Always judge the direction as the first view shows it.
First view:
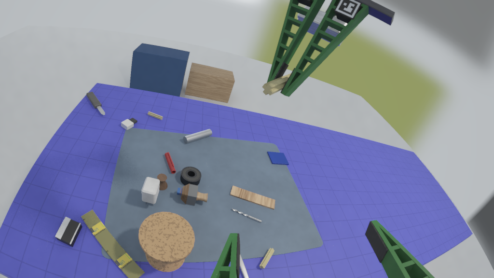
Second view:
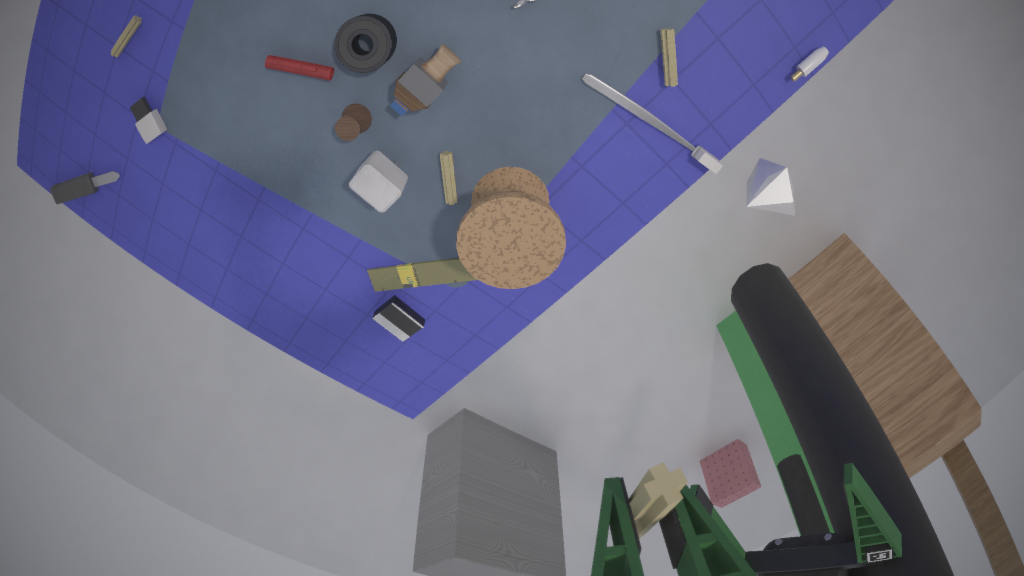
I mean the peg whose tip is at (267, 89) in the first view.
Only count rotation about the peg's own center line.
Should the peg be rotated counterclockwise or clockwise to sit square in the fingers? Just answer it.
Counterclockwise
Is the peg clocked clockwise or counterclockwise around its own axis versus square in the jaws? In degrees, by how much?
Clockwise, 18 degrees
